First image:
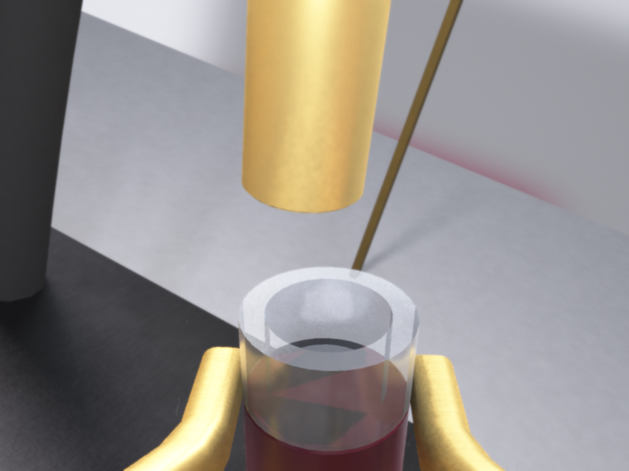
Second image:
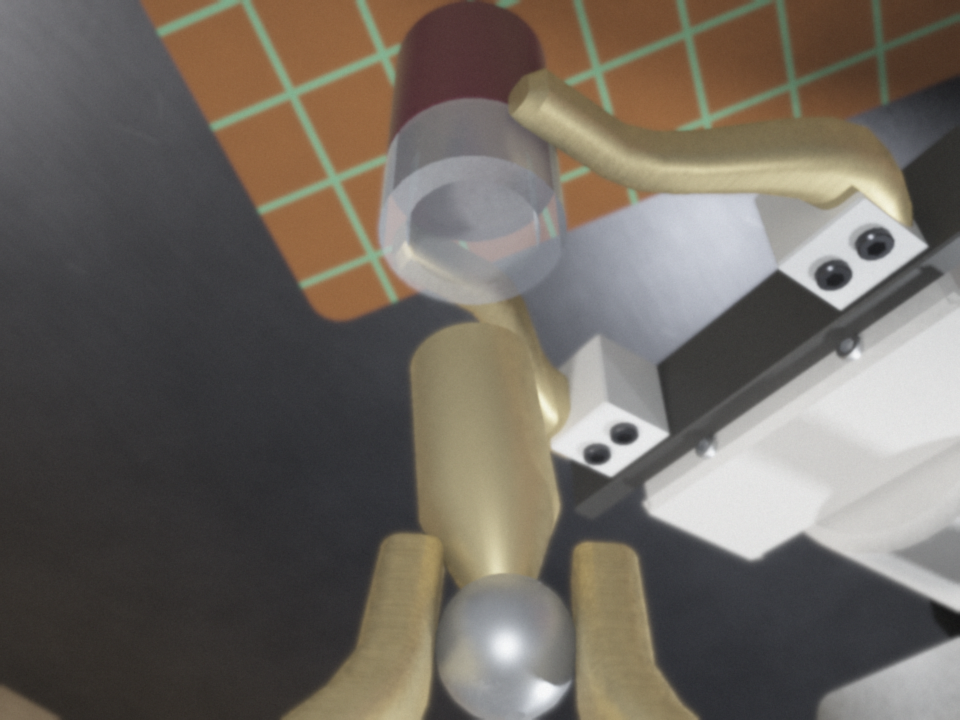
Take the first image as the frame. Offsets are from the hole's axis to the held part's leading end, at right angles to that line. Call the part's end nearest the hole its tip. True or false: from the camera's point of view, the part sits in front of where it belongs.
True
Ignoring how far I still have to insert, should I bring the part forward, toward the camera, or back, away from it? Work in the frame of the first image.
I should bring it back.
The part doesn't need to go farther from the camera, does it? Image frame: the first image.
Yes, it does.
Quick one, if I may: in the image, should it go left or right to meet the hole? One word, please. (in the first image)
right
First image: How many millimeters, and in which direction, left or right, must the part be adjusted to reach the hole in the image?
4 mm, right
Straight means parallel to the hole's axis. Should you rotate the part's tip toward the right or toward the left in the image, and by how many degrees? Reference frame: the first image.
Toward the right, 4.4°
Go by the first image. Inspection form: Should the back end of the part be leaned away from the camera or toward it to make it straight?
The back end should be leaned 2.7° away from the camera.
